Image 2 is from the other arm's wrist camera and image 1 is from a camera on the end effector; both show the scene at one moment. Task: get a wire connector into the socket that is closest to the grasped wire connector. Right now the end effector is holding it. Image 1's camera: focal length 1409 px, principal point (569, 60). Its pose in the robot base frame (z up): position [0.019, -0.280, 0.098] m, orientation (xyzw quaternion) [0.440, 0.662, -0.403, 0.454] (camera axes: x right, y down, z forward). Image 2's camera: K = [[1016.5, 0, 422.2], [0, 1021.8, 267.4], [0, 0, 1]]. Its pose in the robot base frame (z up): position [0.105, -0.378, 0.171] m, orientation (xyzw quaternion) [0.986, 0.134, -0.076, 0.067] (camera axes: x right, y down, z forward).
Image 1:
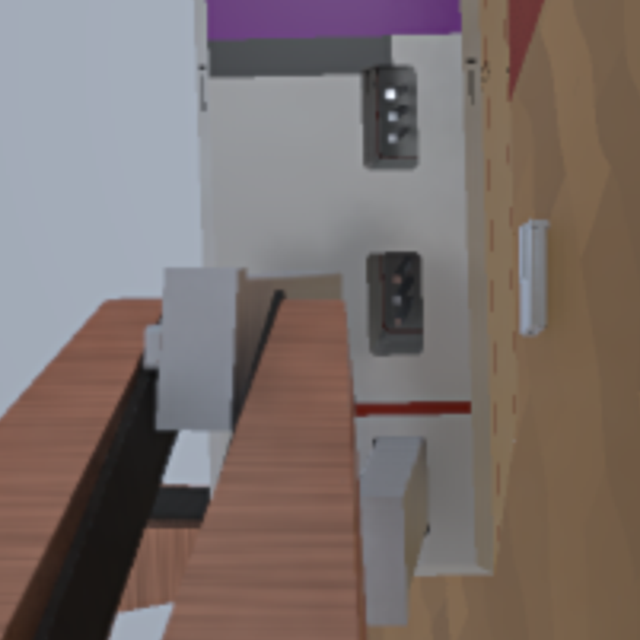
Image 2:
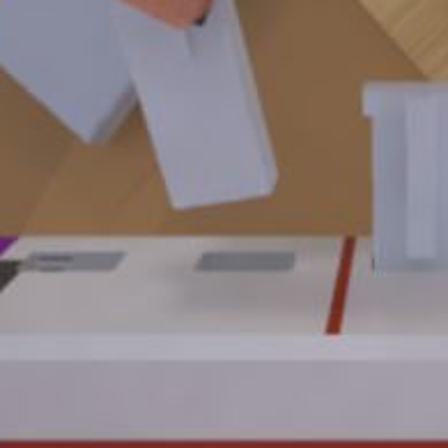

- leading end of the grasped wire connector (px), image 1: (316, 324)
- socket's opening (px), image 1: (395, 303)
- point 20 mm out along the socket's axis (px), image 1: (361, 359)
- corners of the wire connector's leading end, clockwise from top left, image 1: (292, 270), (343, 271), (339, 378), (288, 377)
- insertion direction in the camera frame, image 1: [0.01, -0.04, 1.00]
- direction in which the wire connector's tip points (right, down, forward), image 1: [0.10, 0.13, 0.99]
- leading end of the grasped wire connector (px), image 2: (227, 193)
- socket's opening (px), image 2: (246, 261)
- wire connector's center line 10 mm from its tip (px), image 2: (196, 86)
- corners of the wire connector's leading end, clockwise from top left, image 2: (184, 191), (279, 176), (272, 196), (172, 211)
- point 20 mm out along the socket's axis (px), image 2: (232, 54)
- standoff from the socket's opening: 9 mm
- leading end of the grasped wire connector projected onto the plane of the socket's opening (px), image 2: (233, 283)
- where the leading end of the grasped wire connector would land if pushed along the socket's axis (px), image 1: (333, 302)
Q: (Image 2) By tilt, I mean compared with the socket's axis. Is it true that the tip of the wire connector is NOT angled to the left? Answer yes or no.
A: yes
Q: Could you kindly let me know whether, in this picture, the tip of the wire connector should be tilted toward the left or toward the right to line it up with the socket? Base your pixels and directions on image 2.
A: The tip should be tilted toward the left.
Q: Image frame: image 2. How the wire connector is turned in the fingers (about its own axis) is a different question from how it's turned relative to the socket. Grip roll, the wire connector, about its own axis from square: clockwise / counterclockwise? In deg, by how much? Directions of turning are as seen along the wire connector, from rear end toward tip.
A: 1 deg clockwise
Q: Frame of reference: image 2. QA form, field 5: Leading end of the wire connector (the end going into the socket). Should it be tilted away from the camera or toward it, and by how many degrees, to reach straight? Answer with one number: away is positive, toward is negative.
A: -3°
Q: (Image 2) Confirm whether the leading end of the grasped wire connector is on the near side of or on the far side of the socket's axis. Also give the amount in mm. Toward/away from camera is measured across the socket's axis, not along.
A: 5 mm to the near side
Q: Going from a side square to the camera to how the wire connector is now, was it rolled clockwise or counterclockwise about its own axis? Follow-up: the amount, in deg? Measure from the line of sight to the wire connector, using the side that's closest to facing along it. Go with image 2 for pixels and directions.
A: 17 deg clockwise
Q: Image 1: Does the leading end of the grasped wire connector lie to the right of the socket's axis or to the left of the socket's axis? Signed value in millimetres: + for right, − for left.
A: -6
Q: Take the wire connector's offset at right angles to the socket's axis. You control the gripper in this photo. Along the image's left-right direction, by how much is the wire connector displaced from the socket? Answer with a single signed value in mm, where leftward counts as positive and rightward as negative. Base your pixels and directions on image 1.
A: +6 mm
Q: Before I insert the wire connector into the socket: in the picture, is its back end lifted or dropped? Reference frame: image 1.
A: Lifted
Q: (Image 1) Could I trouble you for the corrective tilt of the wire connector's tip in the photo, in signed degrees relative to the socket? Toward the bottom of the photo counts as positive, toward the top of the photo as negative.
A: -10°
